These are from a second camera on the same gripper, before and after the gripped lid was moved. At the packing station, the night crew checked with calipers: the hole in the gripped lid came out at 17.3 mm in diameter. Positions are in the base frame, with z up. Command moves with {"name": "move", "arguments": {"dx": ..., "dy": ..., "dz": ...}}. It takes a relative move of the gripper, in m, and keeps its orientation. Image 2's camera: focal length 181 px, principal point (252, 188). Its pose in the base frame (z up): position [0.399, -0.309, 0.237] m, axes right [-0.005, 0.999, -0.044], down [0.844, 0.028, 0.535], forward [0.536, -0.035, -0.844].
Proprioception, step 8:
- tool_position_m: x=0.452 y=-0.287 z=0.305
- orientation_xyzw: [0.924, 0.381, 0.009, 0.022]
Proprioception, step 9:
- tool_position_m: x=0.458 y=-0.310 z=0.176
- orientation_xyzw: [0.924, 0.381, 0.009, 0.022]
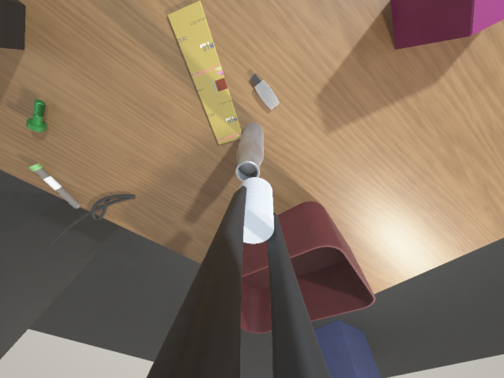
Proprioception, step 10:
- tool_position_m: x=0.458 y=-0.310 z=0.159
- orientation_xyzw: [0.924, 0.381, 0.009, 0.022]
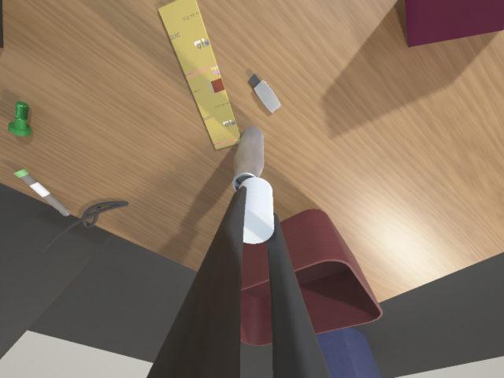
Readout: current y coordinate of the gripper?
-0.310 m
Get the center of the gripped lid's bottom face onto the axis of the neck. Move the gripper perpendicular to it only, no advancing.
{"name": "move", "arguments": {"dx": -0.003, "dy": -0.006, "dz": 0.000}}
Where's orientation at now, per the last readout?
[0.924, 0.381, 0.009, 0.022]
